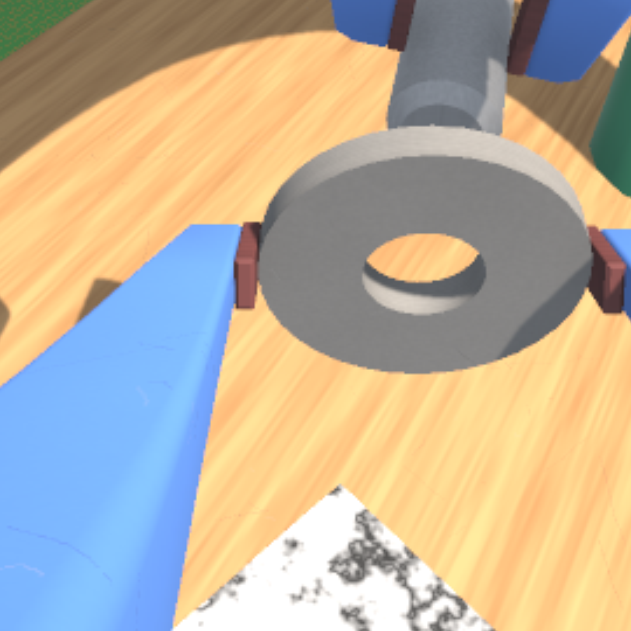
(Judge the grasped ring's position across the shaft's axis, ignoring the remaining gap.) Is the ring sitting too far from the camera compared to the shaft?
Yes

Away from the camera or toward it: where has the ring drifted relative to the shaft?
Away from it

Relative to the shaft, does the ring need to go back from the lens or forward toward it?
Forward toward the lens, 13 mm.

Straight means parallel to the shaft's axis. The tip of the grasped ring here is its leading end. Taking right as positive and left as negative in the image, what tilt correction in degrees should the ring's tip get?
10°

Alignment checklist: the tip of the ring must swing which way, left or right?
right

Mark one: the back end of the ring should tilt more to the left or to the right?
left
